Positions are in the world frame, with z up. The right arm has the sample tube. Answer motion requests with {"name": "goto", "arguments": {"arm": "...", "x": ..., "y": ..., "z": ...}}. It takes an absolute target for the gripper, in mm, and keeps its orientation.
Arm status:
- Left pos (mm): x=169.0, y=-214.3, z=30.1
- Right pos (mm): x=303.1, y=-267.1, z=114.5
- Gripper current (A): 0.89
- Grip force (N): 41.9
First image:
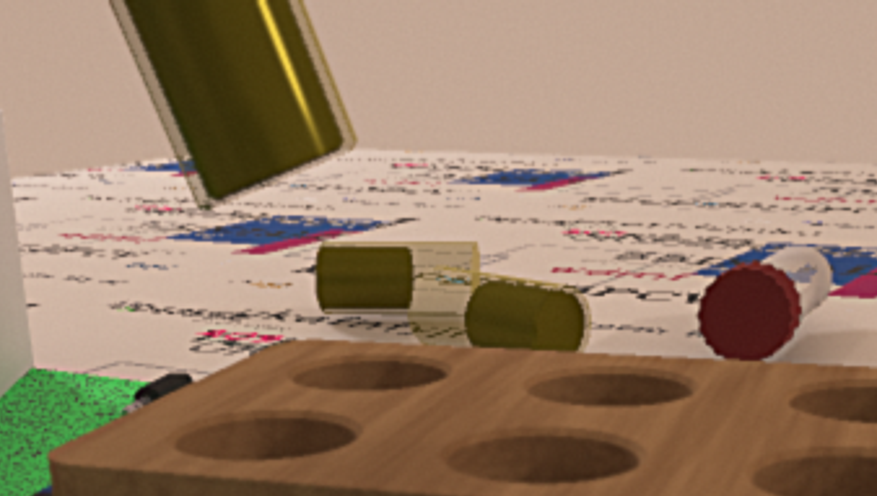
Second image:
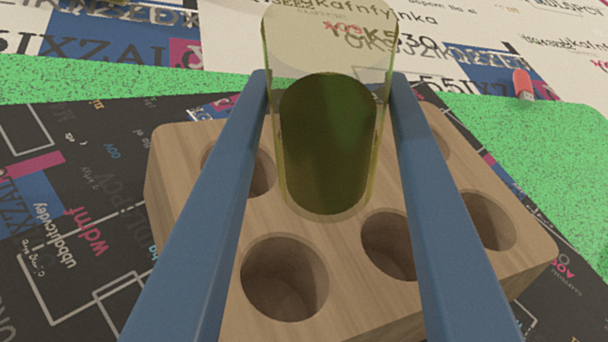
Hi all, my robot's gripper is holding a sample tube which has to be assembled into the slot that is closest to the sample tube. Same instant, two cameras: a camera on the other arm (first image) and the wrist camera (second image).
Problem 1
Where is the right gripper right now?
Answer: x=303.1, y=-267.1, z=114.5

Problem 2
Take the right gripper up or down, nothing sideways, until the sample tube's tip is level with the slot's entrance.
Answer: {"name": "goto", "arguments": {"arm": "right", "x": 303.1, "y": -267.1, "z": 75.5}}
